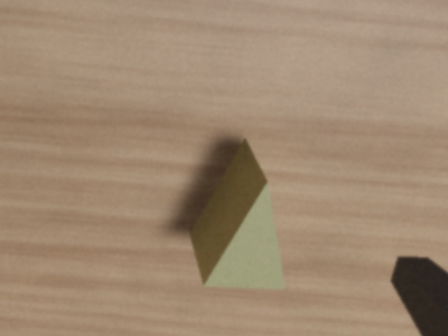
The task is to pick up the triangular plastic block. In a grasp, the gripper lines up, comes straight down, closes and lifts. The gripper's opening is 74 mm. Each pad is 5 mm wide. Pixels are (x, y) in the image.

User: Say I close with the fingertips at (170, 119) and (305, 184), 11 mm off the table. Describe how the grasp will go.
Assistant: It's held firmly, and lifts cleanly.
